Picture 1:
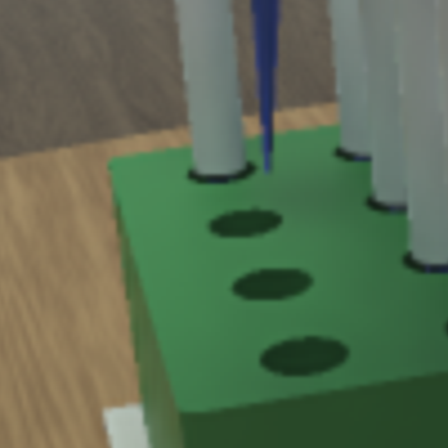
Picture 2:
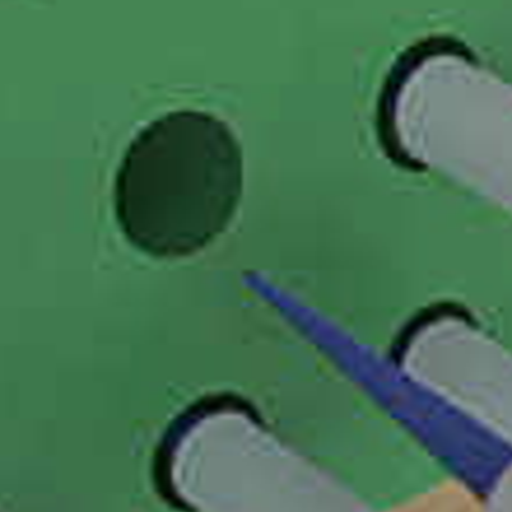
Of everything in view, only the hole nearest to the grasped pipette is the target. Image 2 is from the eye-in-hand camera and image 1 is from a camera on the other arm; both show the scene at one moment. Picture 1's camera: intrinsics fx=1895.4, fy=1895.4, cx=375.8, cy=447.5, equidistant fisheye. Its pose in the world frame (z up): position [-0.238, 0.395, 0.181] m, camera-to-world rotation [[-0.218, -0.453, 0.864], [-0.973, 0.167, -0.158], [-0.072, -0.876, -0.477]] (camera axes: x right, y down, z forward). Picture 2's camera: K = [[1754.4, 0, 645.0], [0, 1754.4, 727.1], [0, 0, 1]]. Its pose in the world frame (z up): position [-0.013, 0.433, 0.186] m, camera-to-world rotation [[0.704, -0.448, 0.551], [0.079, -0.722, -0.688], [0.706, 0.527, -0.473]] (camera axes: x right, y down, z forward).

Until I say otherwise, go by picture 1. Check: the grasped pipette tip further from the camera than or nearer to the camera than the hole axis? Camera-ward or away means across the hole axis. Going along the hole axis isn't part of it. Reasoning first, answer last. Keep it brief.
Picture 1: tip at (267, 172), hole at (245, 223)
Picture 2: tip at (247, 275), hole at (179, 185)
Let g be the gap along the axis, d the offset away from picture 1's camera, and s the offset to the right in picture 1
s ≈ 4.8 mm
In picture 1 it looks 8.2 mm out along the axis: 0.93 g + 0.36 d = 8.2
In picture 2 it looks 3.2 mm across the axis (down is positive): -0.6 d + 0.8 s = 3.2
Solving: g = 8.4 mm, d = 1.1 mm
Answer: further

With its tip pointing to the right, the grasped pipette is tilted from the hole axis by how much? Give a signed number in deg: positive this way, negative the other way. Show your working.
Tip at (267, 172)
20 mm back along its center line: (266, 58)
If it were straight, that would be at (256, 59)
The difference has a component of 9.8 px to the right
At about 6.04 px/mm, that's 9.8 / 6.04 = 1.6 mm
Its tail end leans asin(1.6 / 20) = 5° that way, so its tip points to the left
Answer: -5
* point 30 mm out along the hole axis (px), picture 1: (227, 55)
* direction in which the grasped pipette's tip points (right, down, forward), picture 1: [-0.01, 0.89, 0.46]
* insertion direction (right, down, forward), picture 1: [0.07, 0.88, 0.48]
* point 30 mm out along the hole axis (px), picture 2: (405, 333)
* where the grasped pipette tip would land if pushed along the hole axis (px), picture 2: (189, 236)
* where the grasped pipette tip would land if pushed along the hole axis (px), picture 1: (272, 218)

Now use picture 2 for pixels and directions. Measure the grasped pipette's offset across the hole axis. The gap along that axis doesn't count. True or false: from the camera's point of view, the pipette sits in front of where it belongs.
False

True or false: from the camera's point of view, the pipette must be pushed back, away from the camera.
False
